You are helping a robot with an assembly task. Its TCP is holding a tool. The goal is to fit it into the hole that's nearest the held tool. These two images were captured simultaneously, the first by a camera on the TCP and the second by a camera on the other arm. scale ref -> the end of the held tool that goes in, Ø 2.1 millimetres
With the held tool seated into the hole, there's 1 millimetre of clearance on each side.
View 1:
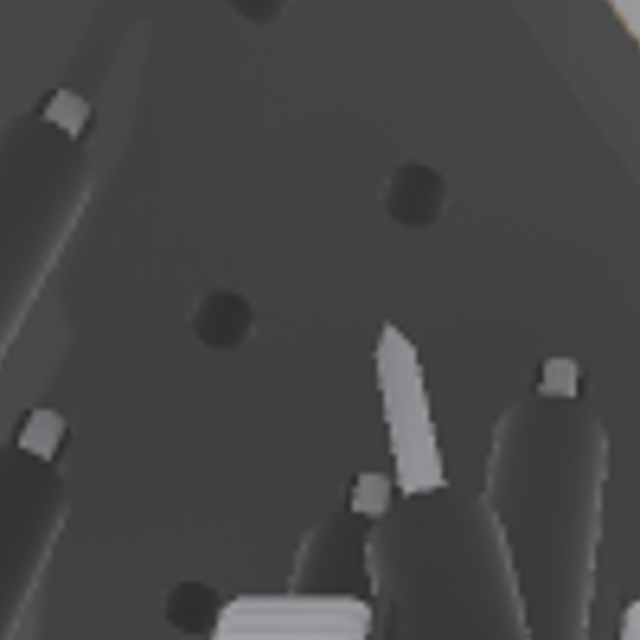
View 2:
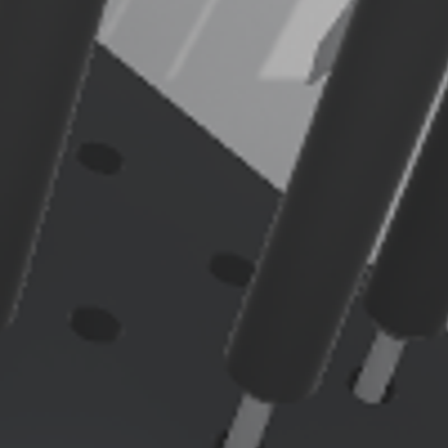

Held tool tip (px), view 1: (389, 326)
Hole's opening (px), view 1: (415, 196)
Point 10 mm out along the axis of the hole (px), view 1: (396, 263)
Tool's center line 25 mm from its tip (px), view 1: (445, 591)
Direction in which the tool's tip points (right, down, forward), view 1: [-0.21, -0.65, 0.73]
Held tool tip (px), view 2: (308, 84)
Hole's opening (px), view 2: (232, 269)
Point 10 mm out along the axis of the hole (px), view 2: (270, 164)
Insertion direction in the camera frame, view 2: [-0.33, 0.69, 0.64]
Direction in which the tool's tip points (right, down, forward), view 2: [-0.54, 0.60, 0.59]
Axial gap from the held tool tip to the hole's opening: 17.5 mm
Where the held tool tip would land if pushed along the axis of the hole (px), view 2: (238, 273)
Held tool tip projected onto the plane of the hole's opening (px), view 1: (423, 202)
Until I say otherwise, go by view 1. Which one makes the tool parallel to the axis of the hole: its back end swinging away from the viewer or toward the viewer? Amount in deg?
Toward, 1°
